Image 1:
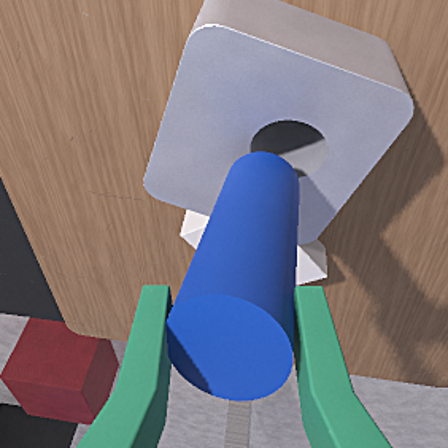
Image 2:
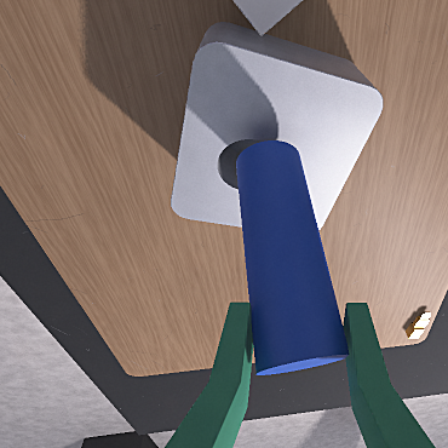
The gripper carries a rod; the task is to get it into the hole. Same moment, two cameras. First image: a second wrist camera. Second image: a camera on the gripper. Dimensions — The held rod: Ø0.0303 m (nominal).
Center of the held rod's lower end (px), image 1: (262, 185)
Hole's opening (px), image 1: (288, 150)
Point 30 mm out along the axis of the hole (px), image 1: (288, 205)
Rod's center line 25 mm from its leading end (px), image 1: (255, 217)
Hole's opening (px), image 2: (249, 166)
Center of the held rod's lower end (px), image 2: (268, 162)
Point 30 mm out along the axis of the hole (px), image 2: (249, 204)
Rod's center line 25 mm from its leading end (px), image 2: (276, 208)
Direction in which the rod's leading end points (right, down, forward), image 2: [-0.16, -0.79, 0.59]
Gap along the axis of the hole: 11.9 mm
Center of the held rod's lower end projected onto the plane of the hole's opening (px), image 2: (266, 148)
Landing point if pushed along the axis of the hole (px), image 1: (263, 165)

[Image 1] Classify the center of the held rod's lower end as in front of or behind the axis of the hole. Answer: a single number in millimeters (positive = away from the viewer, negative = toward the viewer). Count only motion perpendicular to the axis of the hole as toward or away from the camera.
+9.5

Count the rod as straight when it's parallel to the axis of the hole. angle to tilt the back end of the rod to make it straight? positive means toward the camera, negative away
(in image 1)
-19°

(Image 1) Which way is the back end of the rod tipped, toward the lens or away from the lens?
Toward the lens

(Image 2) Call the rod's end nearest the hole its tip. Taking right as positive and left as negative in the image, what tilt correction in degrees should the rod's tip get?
4°

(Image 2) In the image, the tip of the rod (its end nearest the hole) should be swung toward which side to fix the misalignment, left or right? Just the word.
right
